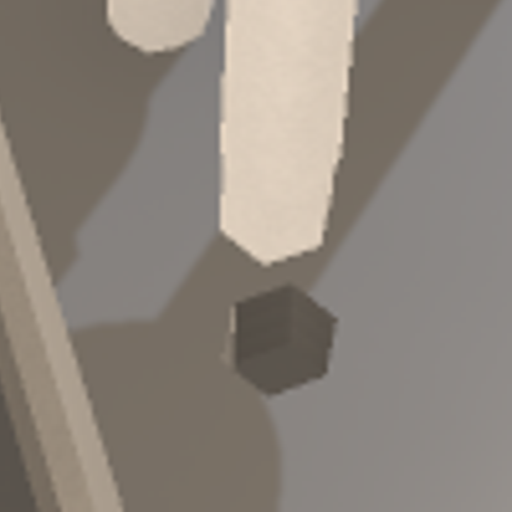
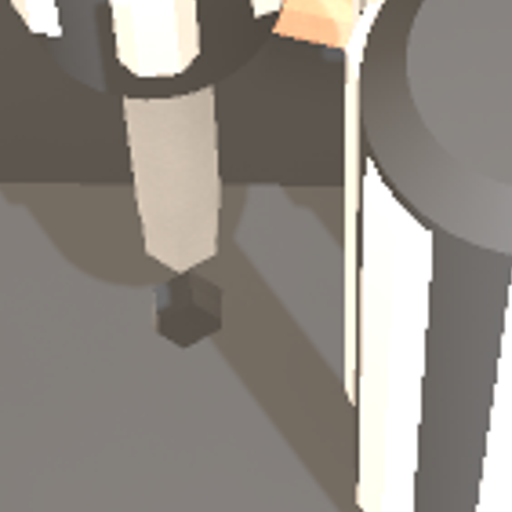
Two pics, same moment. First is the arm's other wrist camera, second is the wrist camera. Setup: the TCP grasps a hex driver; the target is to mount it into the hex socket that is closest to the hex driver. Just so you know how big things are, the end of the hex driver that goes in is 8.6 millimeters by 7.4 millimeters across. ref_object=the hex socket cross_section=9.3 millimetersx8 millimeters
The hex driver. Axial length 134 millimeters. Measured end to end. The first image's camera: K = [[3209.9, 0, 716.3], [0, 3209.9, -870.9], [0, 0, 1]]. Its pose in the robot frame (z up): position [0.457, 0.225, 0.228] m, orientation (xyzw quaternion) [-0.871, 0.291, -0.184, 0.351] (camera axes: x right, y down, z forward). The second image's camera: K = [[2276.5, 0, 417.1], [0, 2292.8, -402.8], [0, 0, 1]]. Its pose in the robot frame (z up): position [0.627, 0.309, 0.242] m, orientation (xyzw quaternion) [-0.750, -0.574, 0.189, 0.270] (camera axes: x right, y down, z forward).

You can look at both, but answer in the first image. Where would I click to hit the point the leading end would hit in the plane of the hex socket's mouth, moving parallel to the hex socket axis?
[270, 335]

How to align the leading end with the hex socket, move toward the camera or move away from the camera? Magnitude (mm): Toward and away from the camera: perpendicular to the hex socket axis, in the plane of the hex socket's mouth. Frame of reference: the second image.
toward, 0.5 mm

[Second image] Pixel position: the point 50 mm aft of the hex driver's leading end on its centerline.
[160, 23]

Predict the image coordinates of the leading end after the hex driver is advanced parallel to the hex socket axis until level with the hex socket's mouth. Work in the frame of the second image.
[192, 303]

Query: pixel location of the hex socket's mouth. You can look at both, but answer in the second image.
[186, 308]

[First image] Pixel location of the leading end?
[275, 214]

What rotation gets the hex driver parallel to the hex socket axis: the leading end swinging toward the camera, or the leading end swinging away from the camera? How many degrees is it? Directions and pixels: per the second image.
toward, 1°

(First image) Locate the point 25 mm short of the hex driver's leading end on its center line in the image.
[290, 27]

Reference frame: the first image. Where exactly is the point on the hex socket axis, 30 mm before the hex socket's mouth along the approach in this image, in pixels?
[290, 144]

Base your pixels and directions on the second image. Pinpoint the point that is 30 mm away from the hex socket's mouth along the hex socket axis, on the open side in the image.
[171, 198]

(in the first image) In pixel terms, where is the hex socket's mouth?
[280, 339]

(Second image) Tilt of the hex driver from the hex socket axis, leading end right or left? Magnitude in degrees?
left, 1°

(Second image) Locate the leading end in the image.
[182, 235]

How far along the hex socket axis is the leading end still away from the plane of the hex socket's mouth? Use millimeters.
19.1 mm
